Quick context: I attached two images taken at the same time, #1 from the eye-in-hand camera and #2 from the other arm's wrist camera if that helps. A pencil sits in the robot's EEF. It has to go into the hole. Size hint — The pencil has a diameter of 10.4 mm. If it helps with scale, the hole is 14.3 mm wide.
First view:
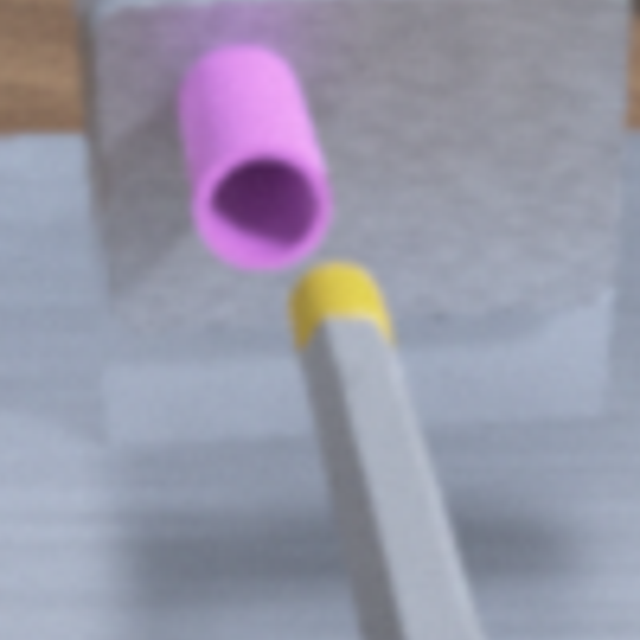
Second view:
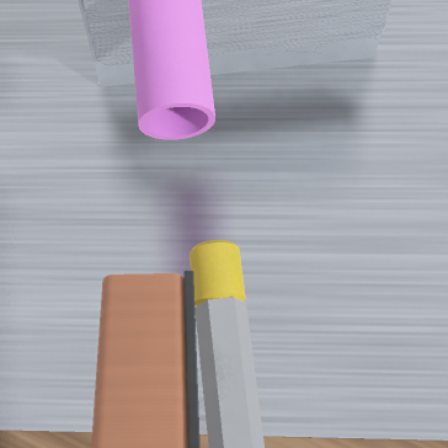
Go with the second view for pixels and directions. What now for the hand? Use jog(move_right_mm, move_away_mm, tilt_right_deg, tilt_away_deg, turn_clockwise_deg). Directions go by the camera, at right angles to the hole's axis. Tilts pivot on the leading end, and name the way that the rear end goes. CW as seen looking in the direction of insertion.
jog(-5.0, 1.9, 0, 0, 0)
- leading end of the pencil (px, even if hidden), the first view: [332, 301]
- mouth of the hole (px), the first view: [263, 208]
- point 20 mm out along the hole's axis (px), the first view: [279, 276]
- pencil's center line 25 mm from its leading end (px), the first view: [362, 412]
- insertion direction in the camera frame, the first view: [0.00, -0.56, 0.83]
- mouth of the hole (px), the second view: [177, 122]
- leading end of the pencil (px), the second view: [213, 247]
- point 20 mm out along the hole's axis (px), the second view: [185, 204]
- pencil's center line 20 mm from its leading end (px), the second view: [224, 343]
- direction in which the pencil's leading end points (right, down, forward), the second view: [-0.08, -0.86, 0.50]
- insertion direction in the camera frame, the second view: [-0.08, -0.86, 0.50]
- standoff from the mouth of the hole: 31.0 mm
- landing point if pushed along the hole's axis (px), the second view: [198, 115]
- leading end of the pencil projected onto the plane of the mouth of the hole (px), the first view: [302, 192]
